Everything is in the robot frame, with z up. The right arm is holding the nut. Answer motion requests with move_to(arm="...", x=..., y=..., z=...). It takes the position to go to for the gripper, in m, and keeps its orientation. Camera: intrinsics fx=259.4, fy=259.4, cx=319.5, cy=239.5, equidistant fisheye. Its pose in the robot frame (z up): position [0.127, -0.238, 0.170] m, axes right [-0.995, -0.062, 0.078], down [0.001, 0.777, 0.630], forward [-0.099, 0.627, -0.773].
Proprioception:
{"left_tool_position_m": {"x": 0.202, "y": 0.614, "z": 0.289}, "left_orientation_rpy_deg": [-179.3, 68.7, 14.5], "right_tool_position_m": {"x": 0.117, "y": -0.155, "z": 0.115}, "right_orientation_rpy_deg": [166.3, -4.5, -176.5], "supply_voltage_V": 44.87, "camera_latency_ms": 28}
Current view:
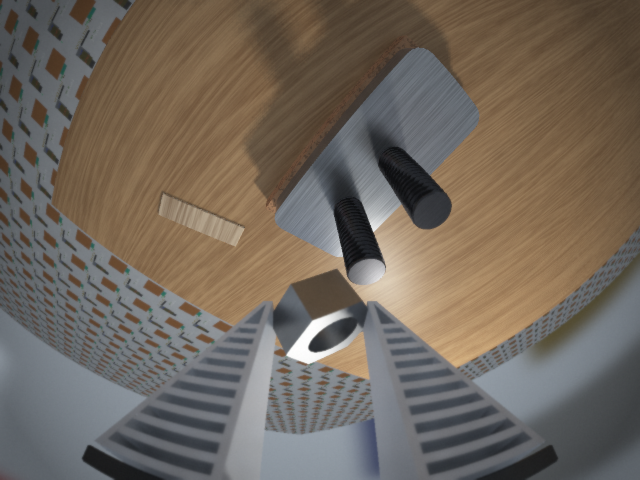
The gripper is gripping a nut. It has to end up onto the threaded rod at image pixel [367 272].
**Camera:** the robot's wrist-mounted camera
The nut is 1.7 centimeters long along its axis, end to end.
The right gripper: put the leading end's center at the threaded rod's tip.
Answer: move_to(arm="right", x=0.089, y=-0.151, z=0.095)
